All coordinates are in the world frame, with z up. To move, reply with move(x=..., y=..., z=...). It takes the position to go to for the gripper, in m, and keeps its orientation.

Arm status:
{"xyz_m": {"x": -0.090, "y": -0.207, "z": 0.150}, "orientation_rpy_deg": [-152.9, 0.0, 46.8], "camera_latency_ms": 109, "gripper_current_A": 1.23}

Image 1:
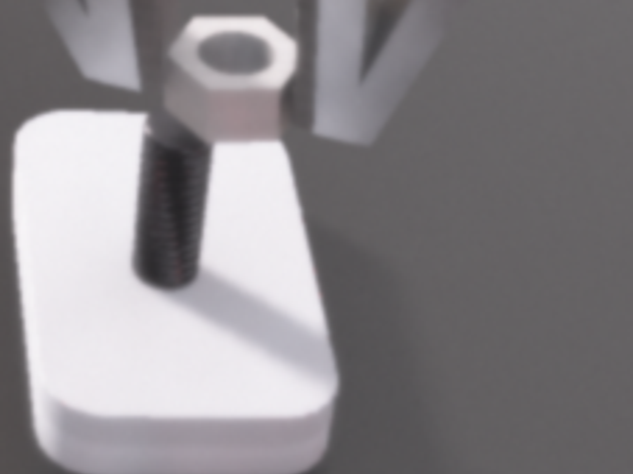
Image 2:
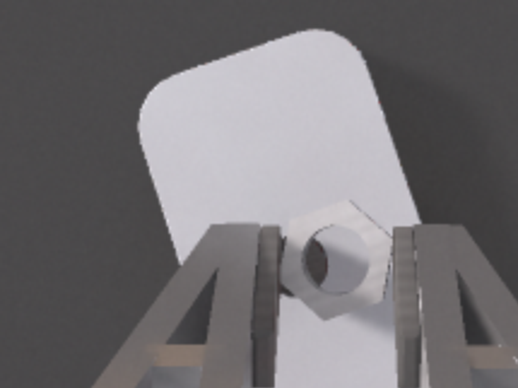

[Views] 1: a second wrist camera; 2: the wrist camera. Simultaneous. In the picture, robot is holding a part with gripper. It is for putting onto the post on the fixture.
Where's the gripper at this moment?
{"x": -0.090, "y": -0.207, "z": 0.150}
